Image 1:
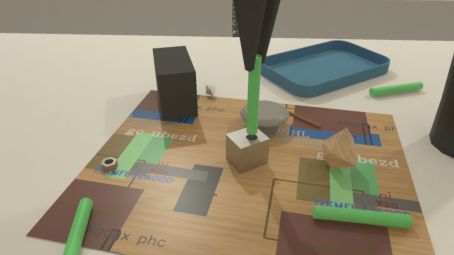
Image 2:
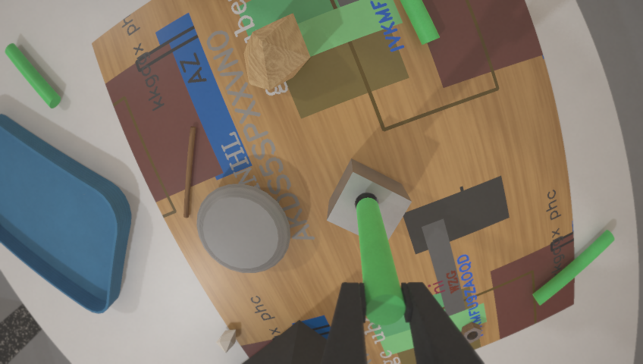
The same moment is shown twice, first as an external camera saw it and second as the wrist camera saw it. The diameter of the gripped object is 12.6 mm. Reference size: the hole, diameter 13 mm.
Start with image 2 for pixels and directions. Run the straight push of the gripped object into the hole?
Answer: Yes. It's lined up and straight, so slide it straight in.
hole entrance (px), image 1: (251, 137)
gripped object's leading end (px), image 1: (251, 131)
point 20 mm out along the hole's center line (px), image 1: (252, 122)
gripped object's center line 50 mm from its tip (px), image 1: (253, 92)
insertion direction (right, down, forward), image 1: [0.00, 0.84, 0.54]
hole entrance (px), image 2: (366, 203)
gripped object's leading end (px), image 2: (367, 208)
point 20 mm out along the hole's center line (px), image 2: (369, 217)
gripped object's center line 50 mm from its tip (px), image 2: (375, 251)
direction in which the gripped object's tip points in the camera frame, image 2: [0.06, -0.28, 0.96]
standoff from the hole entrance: 7.4 mm
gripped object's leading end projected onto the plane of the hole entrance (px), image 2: (366, 203)
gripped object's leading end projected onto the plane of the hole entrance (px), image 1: (251, 137)
